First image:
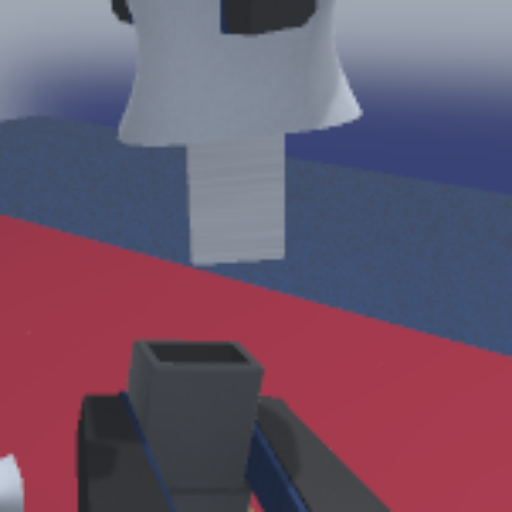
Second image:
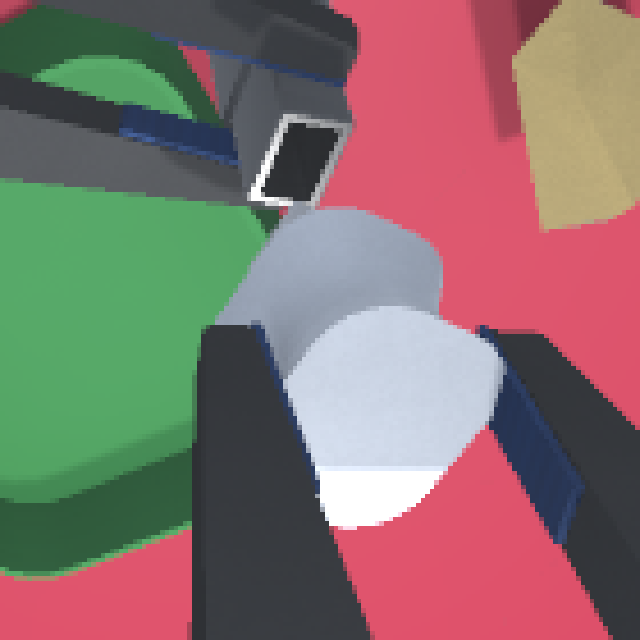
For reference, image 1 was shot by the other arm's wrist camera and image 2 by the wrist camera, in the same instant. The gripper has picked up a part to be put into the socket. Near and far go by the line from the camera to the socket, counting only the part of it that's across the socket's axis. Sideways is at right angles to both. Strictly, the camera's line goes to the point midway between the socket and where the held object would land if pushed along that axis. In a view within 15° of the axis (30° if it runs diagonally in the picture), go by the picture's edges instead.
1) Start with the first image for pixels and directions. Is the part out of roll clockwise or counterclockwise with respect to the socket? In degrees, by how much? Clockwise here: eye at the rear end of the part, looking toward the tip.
clockwise, 15°

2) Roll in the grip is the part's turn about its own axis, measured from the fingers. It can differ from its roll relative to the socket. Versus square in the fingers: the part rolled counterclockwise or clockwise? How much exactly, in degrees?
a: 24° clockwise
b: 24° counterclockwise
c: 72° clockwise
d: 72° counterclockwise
a

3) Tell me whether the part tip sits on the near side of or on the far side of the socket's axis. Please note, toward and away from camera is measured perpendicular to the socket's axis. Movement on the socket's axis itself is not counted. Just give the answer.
near side

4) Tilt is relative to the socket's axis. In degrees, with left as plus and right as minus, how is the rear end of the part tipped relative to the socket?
+10°

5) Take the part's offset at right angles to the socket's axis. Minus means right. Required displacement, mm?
2.8 mm

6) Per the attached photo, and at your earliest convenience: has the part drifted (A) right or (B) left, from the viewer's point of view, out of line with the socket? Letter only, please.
A

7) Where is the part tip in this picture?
(236, 255)

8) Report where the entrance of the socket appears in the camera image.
(197, 353)

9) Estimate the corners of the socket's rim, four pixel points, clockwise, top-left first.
(145, 342), (233, 343), (251, 363), (160, 362)

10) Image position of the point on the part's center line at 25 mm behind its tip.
(232, 57)

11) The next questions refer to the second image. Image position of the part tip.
(290, 241)

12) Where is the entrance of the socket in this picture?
(299, 163)

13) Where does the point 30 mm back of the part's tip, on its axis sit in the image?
(350, 377)

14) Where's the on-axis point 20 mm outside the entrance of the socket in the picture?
(322, 260)

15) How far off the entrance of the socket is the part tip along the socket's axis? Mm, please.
14.9 mm

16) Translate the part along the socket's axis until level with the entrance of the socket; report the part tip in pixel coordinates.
(275, 171)

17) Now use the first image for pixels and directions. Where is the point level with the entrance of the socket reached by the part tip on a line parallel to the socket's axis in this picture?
(218, 360)

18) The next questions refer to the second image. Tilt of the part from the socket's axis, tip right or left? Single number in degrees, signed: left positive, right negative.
6
